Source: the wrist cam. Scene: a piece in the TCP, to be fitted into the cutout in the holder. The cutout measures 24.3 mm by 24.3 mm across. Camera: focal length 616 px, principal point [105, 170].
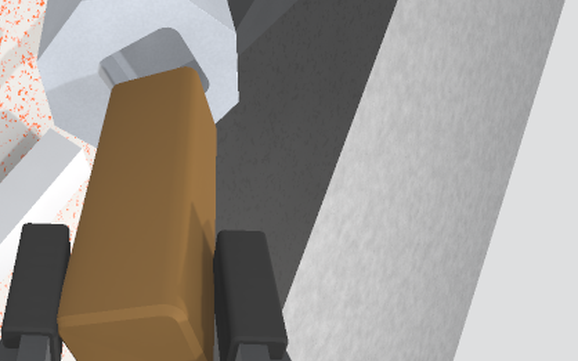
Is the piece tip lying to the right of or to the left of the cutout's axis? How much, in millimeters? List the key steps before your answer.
Tip at [164, 109], cutout at [153, 77]
Gap along the axis ≈ 13.6 mm
Pushed straight in, it lands at [161, 78]
Its miss has a component of 7.8 px right
Scale that way ≈ 3.73 px/mm
Offset = 7.8 / 3.73 = 2.1 mm
Answer: right, 2.1 mm
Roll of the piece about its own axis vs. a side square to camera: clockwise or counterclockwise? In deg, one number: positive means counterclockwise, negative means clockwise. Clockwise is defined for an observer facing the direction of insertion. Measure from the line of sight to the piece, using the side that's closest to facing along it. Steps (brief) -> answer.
Across its tip, its midline runs from [127, 117] to [202, 100]
Square to the camera, that would run from [125, 104] to [203, 113]
So it's rolled about 24° counterclockwise
Answer: +24
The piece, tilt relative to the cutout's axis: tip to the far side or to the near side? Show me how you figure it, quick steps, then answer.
If it were straight, the piece would be seen about 37° from end-on
It's seen about 35° from end-on
Its tail end leans 37 - 35 = 2° to the near side, so its tip points to the far side
Answer: far side
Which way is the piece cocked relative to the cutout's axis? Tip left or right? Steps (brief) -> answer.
Tip at [164, 109]
50 mm back along its center line: [146, 257]
If it were straight, that would be at [178, 265]
The difference has a component of 31.6 px left
At about 5.2 px/mm, that's 31.6 / 5.2 = 6.1 mm
Its tail end leans asin(6.1 / 50) = 7° that way, so its tip points right
Answer: right
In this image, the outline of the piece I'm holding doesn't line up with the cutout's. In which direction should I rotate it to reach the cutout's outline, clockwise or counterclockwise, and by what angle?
Counterclockwise, 11°.
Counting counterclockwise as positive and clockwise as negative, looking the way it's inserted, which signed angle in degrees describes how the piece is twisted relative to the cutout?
-11°
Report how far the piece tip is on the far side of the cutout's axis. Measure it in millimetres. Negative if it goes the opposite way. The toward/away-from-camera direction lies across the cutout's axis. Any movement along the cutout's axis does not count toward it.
+0.6
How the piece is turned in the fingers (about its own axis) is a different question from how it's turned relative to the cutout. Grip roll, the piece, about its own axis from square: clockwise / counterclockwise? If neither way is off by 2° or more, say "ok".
counterclockwise
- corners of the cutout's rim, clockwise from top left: [91, 65], [172, 21], [214, 89], [137, 126]
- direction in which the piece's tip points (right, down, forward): [0.14, -0.64, 0.75]
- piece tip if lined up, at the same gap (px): [156, 108]
